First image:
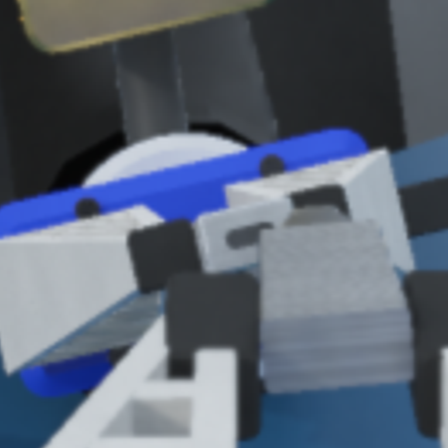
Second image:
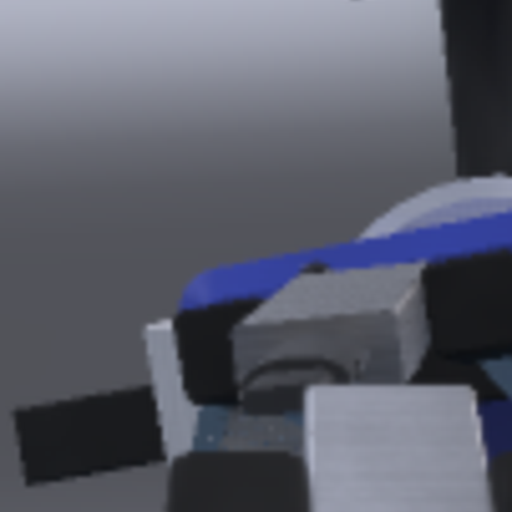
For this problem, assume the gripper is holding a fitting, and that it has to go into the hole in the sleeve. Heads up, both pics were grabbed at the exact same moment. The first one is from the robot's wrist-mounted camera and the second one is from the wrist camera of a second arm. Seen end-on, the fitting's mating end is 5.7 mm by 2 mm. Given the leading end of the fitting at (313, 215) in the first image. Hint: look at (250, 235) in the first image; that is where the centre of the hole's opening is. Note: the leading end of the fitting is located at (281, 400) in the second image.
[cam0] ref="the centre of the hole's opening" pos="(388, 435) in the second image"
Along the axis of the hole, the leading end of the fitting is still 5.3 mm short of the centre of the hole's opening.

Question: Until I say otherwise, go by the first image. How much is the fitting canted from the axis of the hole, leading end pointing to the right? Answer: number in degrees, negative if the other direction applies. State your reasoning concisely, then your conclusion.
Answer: Leading end at (313, 215)
50 mm back along its center line: (332, 321)
If it were straight, that would be at (375, 186)
The difference has a component of 41.1 px to the left
At about 11.57 px/mm, that's 41.1 / 11.57 = 3.6 mm
Its tail end leans asin(3.6 / 50) = 4° that way, so its leading end points to the right
Final answer: 4
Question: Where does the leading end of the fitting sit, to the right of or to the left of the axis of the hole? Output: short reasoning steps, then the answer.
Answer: Leading end at (313, 215), hole at (250, 235)
Gap along the axis ≈ 5.3 mm
Pushed straight in, it lands at (308, 217)
Its miss has a component of 57.8 px to the right
Scale that way ≈ 8.77 px/mm
Offset = 57.8 / 8.77 = 6.6 mm
Final answer: right
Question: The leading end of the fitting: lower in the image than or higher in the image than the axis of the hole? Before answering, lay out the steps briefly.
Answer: Leading end at (313, 215), hole at (250, 235)
Gap along the axis ≈ 5.3 mm
Pushed straight in, it lands at (308, 217)
Its miss has a component of 18.1 px toward the top of the picture
Scale that way ≈ 8.79 px/mm
Offset = 18.1 / 8.79 = 2.1 mm
Final answer: higher
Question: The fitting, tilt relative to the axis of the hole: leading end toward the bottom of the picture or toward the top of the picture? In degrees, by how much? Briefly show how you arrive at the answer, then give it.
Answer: Leading end at (313, 215)
50 mm back along its center line: (332, 321)
If it were straight, that would be at (375, 186)
The difference has a component of 134.6 px toward the bottom of the picture
At about 11.63 px/mm, that's 134.6 / 11.63 = 11.6 mm
Its tail end leans asin(11.6 / 50) = 13° that way, so its leading end points toward the top of the picture
Final answer: 13° up
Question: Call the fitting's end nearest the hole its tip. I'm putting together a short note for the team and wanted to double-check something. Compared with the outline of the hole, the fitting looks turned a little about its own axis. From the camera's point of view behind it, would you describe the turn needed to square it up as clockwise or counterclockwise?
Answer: Counterclockwise
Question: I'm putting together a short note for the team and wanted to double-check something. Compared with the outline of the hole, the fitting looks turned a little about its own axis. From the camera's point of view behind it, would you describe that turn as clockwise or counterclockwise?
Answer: Clockwise
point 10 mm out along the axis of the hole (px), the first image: (257, 231)
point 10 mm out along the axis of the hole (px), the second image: (383, 382)
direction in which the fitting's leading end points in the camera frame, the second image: [-0.14, 0.14, -0.98]
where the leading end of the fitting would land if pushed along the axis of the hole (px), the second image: (281, 428)
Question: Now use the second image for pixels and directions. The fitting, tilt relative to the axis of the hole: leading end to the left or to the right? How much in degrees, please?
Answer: 6° left
